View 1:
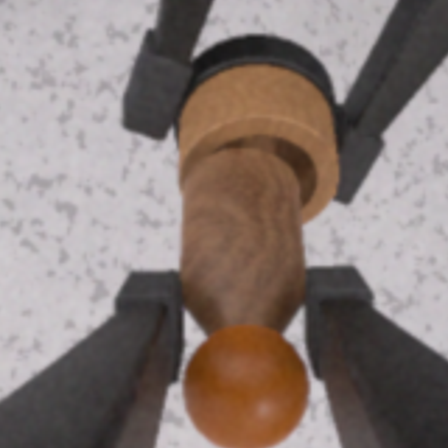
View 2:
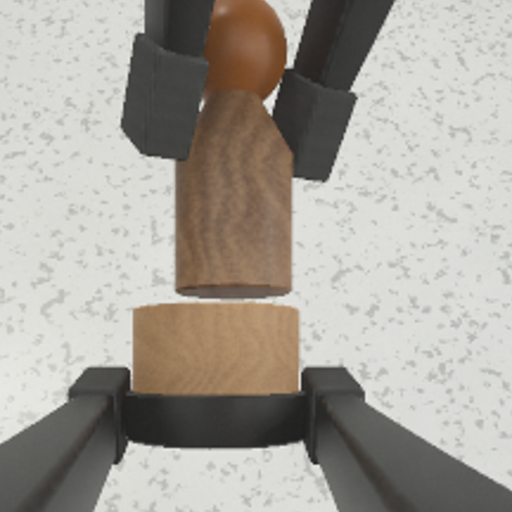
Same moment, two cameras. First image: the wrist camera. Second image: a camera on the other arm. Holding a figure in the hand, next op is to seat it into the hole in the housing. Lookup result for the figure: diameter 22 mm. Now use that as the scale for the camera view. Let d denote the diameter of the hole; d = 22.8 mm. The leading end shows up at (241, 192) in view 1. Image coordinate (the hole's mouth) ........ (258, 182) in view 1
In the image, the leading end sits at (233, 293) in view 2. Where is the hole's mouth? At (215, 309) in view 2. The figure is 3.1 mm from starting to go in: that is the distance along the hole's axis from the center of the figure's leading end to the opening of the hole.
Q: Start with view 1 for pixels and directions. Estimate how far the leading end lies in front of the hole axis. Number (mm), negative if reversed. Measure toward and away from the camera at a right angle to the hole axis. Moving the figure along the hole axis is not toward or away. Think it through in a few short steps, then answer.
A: View 1: leading end at (241, 192), hole at (258, 182)
View 2: leading end at (233, 293), hole at (215, 309)
Let g be the gap along the axis, d the offset away from view 1's camera, and s the offset to the right in view 1
s ≈ -3.4 mm
In view 1 it looks 1.7 mm out along the axis: 0.67 g + 0.74 d + 0.01 s = 1.7
In view 2 it looks 3.0 mm out along the axis: 1.0 g - 0.08 d + 0.04 s = 3.0
Solving: g = 3.1 mm, d = -0.5 mm
Final answer: 0.5

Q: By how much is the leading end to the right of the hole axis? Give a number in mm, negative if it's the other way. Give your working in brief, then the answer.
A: Leading end at (241, 192), hole at (258, 182)
Gap along the axis ≈ 3.1 mm
Pushed straight in, it lands at (240, 181)
Its miss has a component of 17.8 px to the left
Scale that way ≈ 5.22 px/mm
Offset = 17.8 / 5.22 = 3.4 mm
Final answer: -3.4

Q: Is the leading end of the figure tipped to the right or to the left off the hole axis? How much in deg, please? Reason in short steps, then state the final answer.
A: Leading end at (241, 192)
50 mm back along its center line: (247, 424)
If it were straight, that would be at (247, 424)
The difference has a component of 0.0 px to the left
At about 6.75 px/mm, that's 0.0 / 6.75 = 0.0 mm
Its tail end leans asin(0.0 / 50) = 0° that way
Final answer: 0°
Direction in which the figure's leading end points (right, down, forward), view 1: [-0.03, -0.79, 0.61]
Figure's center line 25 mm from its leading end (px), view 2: (233, 157)
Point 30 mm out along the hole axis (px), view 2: (215, 145)
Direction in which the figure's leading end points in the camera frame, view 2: [0.00, 1.00, 0.06]
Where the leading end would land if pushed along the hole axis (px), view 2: (233, 310)

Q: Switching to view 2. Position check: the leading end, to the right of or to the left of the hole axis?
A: Right

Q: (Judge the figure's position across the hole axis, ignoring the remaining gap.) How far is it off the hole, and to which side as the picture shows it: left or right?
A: 3.2 mm to the right
